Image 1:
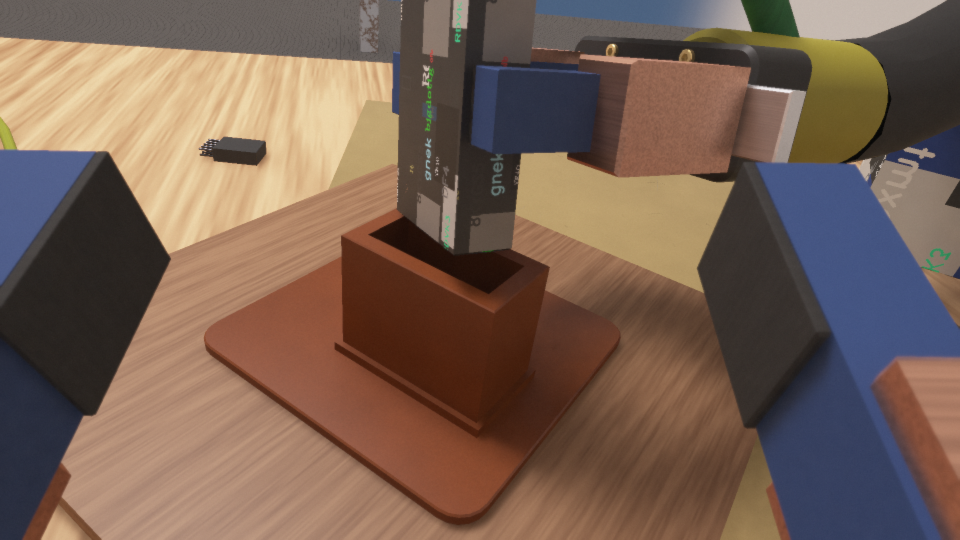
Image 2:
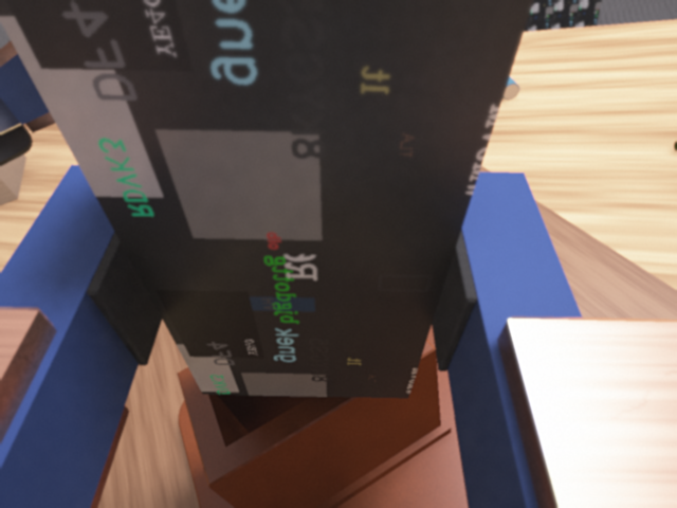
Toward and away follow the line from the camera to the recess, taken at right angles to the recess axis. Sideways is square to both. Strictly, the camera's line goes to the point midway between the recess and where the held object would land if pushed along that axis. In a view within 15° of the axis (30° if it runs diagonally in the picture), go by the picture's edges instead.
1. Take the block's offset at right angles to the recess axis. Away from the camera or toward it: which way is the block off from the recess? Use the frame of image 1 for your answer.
away
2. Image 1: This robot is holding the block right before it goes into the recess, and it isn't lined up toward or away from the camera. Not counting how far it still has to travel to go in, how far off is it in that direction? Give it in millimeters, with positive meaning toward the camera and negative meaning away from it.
-4 mm
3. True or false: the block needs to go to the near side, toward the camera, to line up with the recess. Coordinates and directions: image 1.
True
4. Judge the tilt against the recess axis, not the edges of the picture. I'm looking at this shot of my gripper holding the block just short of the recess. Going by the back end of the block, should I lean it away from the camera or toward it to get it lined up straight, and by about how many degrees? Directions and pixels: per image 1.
Toward the camera, 12°
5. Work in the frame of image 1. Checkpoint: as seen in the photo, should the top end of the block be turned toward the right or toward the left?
right
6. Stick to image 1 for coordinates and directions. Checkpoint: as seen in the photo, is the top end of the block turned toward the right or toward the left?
left
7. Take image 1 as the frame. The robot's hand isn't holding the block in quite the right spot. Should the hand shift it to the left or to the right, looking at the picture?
It should shift it to the left.
